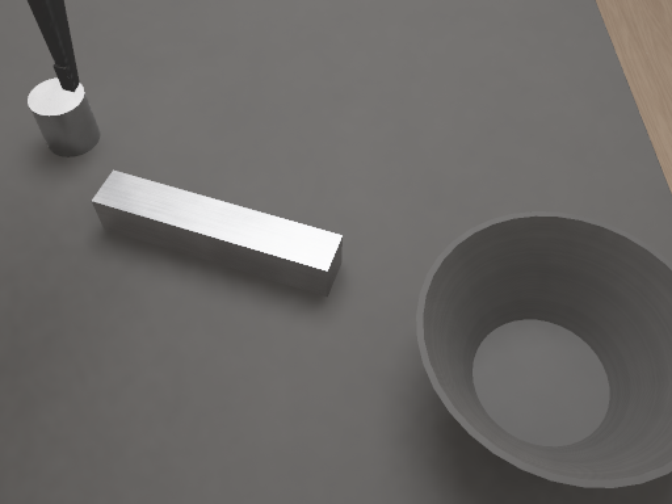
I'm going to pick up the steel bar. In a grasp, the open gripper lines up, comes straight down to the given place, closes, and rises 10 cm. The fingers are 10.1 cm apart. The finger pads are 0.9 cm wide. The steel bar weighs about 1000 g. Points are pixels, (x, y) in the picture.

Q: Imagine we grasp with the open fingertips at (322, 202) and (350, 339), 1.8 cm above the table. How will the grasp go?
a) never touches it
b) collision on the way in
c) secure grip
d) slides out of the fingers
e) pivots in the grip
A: d
